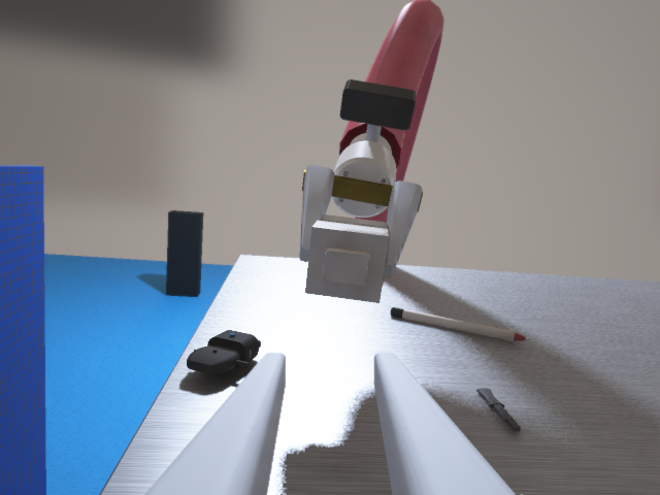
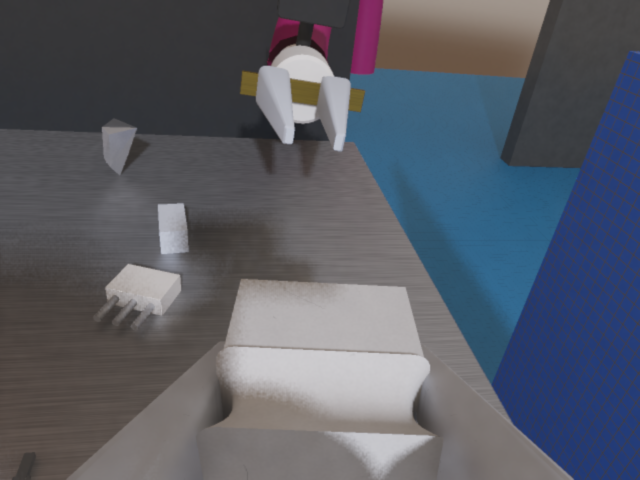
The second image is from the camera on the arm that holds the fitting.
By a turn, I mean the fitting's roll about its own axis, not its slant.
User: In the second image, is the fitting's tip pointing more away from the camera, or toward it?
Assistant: Away
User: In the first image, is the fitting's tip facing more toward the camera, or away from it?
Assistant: Toward
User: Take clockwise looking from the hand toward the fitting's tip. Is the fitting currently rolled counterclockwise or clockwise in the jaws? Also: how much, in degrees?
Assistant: 3° clockwise
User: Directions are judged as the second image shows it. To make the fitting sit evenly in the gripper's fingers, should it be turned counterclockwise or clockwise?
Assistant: Counterclockwise
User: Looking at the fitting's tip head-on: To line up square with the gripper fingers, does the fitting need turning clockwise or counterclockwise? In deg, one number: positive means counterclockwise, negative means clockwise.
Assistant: -3
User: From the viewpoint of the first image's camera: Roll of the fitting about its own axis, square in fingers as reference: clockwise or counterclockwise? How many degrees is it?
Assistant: 3° counterclockwise
